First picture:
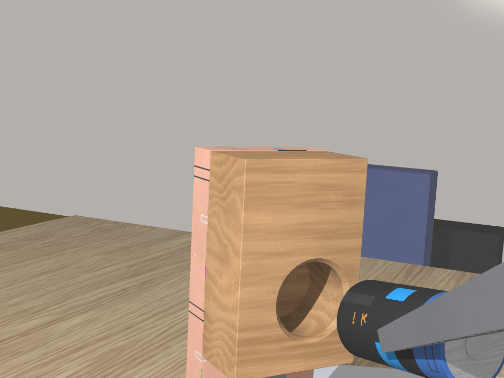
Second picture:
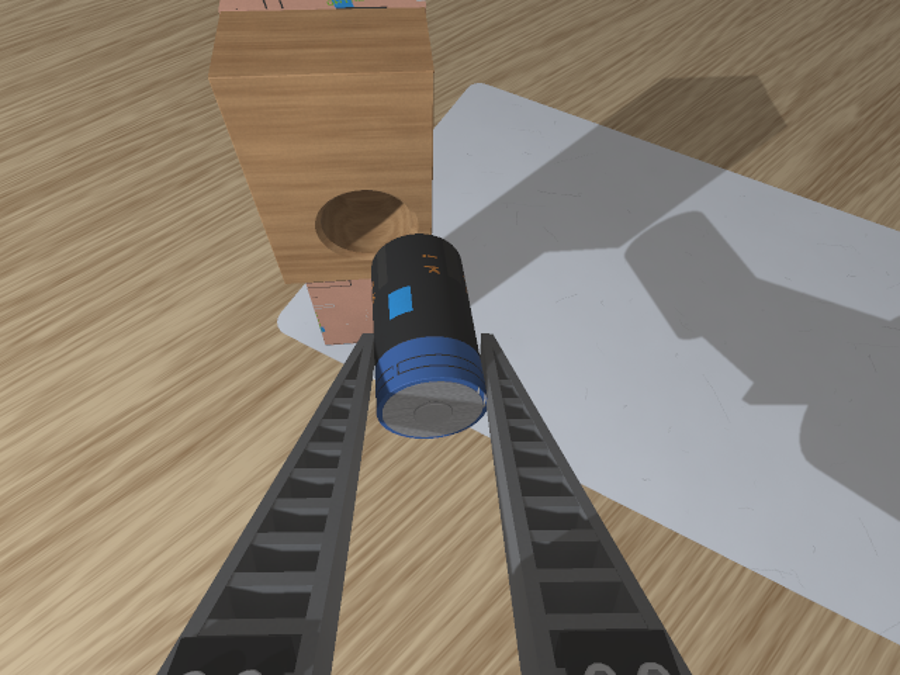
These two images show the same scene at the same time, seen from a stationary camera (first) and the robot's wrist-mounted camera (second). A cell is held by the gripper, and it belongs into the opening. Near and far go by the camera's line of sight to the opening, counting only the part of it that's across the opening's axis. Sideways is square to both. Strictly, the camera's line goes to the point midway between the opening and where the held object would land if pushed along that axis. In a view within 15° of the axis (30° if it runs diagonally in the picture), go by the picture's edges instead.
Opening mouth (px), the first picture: (313, 300)
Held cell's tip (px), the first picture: (367, 318)
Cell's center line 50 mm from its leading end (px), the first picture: (453, 338)
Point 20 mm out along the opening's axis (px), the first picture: (340, 314)
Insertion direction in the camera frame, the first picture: [-0.48, -0.15, 0.87]
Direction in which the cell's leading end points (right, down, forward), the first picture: [-0.49, 0.01, 0.87]
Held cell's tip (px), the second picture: (416, 268)
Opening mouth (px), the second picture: (367, 227)
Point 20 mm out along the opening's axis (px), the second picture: (369, 271)
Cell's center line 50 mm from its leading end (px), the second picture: (429, 380)
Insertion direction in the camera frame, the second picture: [-0.11, -0.86, 0.50]
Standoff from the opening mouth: 17 mm
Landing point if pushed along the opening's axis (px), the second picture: (413, 233)
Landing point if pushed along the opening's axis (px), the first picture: (344, 307)
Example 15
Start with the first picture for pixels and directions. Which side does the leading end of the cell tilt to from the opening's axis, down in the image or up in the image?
Down
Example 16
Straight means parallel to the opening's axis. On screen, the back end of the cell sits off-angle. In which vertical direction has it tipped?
Up
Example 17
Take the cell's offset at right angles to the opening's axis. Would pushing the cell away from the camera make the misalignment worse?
Yes
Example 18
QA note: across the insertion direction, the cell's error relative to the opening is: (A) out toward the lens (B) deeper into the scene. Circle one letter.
B
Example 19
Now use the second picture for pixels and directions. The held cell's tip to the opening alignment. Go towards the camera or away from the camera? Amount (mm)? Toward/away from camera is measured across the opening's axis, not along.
Towards, 4 mm
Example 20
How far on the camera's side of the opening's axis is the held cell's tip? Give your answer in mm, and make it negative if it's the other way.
-4
